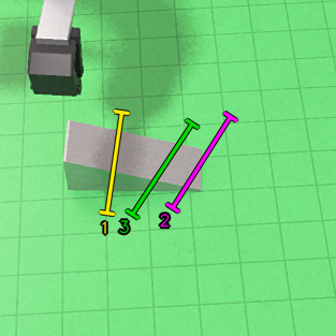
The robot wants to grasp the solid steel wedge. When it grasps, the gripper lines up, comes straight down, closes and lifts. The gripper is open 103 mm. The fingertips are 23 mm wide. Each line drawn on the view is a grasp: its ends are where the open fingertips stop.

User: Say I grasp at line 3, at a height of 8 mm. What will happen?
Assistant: It slips out of the fingers as they lift.
